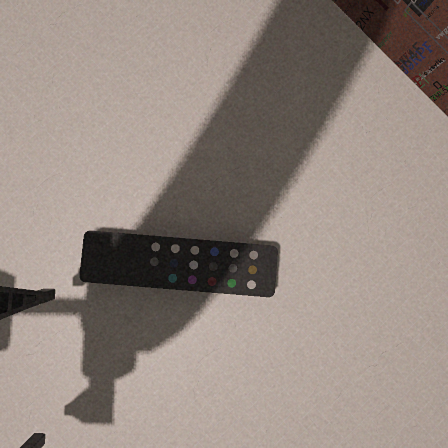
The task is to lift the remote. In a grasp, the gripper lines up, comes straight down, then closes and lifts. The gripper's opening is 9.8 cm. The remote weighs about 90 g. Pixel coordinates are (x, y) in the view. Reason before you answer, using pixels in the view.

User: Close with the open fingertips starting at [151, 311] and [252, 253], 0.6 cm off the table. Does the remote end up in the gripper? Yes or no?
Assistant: Way in: a finger hits the remote at [258, 245].
Answer: No
